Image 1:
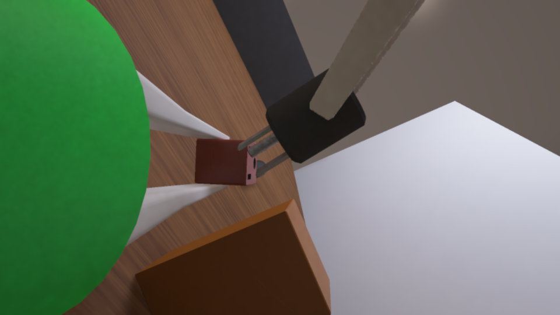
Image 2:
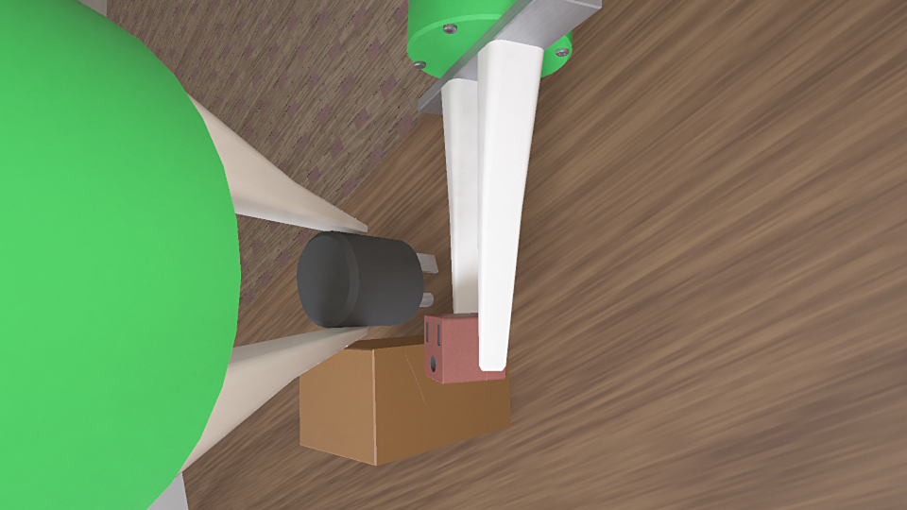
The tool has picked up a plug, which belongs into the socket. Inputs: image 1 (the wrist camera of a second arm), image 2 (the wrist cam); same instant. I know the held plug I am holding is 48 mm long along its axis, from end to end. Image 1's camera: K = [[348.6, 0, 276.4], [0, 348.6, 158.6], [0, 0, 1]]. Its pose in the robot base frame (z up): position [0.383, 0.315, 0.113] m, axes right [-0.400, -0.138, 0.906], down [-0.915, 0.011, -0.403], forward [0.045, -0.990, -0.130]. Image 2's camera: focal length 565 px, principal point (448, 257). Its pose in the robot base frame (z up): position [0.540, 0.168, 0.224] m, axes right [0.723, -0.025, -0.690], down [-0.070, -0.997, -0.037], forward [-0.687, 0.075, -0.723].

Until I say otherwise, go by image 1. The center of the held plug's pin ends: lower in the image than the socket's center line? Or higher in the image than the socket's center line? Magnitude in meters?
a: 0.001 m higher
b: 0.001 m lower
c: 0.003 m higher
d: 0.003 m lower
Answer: c
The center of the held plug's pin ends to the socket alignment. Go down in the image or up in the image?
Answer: down
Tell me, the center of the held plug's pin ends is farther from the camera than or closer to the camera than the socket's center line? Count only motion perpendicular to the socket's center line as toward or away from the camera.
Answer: closer
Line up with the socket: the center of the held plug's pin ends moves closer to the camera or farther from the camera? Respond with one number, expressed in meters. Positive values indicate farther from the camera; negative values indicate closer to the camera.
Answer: 0.023
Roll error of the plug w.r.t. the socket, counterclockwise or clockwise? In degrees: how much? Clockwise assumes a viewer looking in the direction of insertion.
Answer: 19° counterclockwise
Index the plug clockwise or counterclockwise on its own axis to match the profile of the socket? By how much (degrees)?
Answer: 19° clockwise
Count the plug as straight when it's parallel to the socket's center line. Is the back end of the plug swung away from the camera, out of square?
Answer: No
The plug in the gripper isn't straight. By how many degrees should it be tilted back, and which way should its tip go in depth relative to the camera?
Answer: 3°, tip toward the camera
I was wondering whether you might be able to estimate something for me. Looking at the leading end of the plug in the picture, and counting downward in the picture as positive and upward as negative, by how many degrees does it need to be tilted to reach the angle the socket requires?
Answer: -33°
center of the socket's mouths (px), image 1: (252, 163)
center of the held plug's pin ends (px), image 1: (248, 157)
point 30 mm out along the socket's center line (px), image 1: (315, 165)
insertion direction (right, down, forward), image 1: [-0.99, -0.04, 0.14]
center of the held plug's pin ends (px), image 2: (425, 283)
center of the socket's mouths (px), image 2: (432, 347)
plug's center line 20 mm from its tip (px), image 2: (387, 281)
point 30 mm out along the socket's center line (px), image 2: (350, 352)
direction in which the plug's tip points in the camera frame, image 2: [0.59, 0.07, 0.80]
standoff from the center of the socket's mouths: 0.003 m
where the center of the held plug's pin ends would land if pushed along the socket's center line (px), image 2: (434, 283)
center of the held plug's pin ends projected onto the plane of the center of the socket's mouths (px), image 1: (240, 157)
